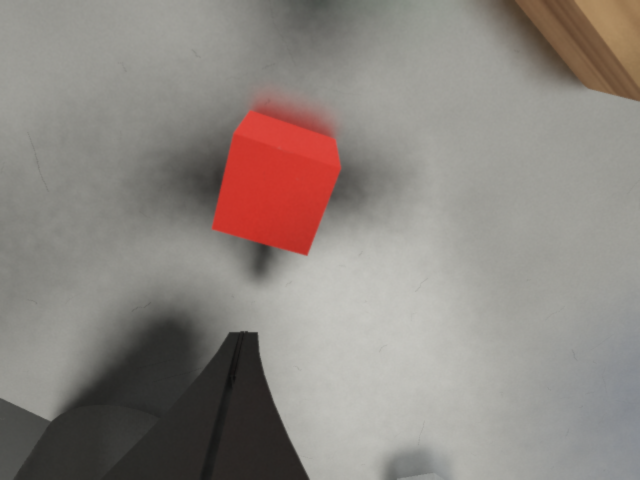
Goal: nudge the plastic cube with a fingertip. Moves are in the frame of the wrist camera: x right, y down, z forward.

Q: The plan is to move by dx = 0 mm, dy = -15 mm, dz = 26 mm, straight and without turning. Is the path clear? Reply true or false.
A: false
